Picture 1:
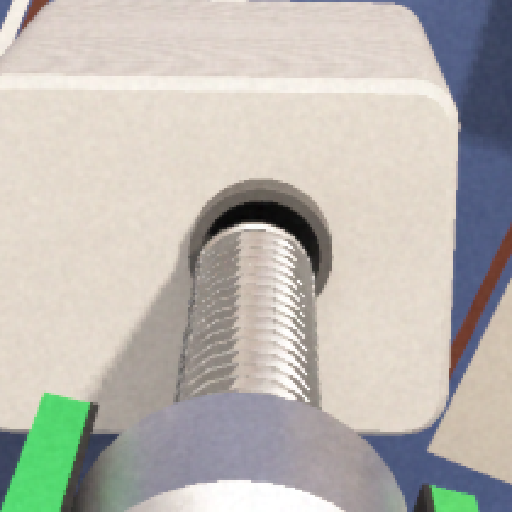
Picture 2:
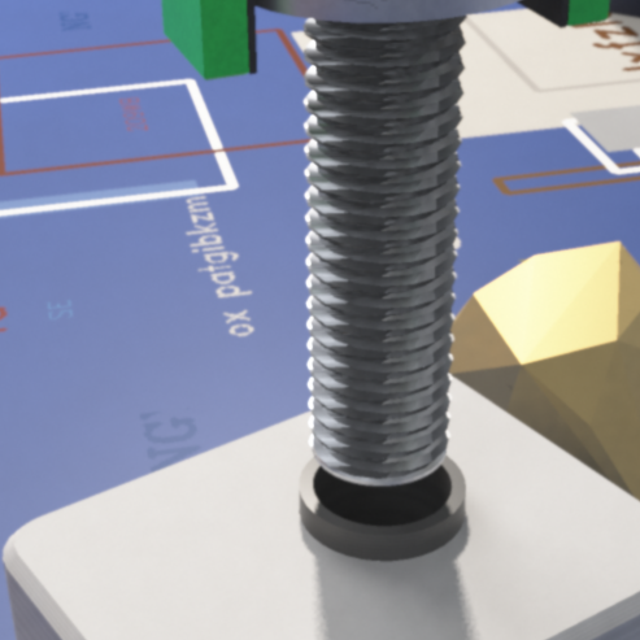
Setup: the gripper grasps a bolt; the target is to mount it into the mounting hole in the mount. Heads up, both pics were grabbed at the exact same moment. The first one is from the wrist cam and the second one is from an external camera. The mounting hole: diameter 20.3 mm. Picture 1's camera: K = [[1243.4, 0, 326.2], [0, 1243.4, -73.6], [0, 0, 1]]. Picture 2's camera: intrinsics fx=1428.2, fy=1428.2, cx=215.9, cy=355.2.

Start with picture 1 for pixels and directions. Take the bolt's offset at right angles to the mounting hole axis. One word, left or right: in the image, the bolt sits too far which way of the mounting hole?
left
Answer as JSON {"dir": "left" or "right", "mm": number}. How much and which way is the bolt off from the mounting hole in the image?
{"dir": "left", "mm": 0.9}
